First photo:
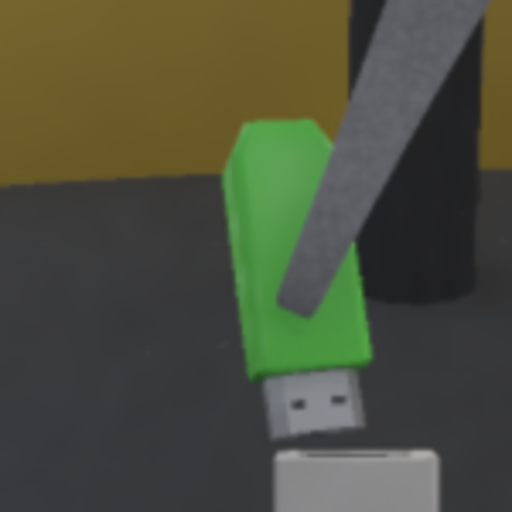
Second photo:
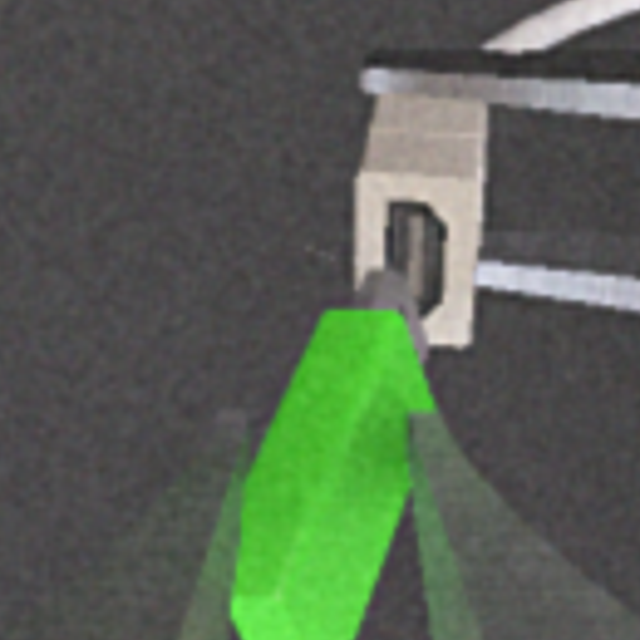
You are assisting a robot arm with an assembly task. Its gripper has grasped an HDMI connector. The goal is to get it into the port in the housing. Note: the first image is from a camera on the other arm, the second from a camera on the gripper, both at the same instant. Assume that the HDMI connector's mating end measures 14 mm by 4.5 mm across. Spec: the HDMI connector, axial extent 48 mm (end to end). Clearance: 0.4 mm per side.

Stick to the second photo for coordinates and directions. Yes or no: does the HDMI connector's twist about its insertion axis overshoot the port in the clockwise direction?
No

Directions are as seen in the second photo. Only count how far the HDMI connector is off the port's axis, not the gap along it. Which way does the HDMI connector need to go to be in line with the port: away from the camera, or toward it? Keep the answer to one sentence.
It needs to go toward the camera.

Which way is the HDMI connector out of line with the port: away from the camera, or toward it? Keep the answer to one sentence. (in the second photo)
It is out of line away from the camera.

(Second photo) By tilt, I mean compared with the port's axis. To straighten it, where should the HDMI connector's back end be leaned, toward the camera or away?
It should be leaned toward the camera.

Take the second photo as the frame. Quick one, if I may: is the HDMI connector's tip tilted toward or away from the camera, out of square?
Toward

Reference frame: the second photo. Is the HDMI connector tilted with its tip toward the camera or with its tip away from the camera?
It's tilted 9° with its tip toward the camera.

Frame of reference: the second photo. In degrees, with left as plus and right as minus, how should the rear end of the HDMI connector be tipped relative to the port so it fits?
-9°
